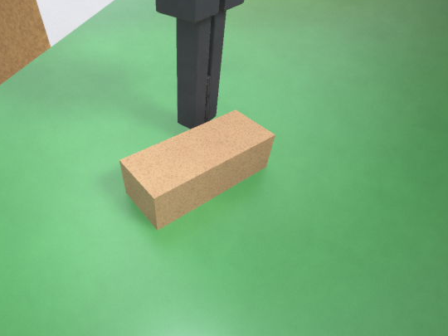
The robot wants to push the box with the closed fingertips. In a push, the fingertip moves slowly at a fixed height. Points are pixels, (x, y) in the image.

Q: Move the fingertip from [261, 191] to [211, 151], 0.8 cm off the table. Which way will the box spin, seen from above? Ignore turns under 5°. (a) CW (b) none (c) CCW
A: c
